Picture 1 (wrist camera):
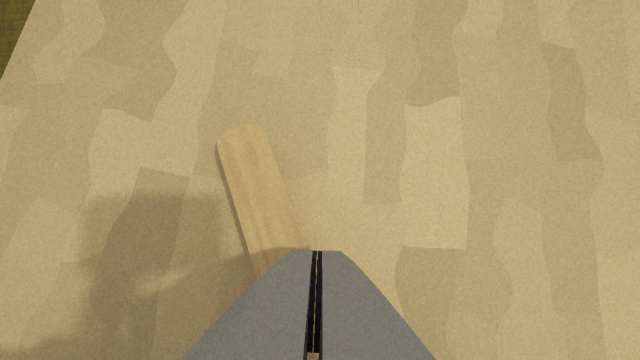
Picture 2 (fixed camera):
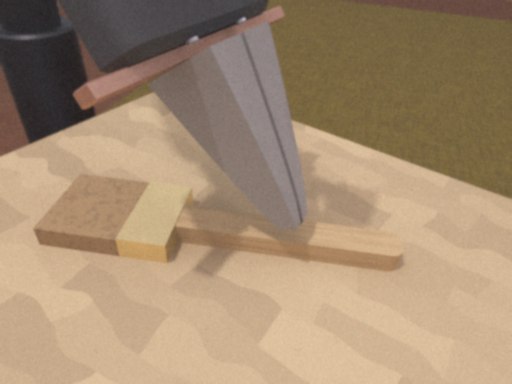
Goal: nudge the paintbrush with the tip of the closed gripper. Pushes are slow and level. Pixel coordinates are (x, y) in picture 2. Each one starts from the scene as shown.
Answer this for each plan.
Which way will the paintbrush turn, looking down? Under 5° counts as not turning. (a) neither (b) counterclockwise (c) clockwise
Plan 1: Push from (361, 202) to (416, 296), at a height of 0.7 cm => c
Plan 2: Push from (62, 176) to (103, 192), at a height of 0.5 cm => a
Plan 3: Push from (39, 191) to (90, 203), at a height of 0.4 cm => a
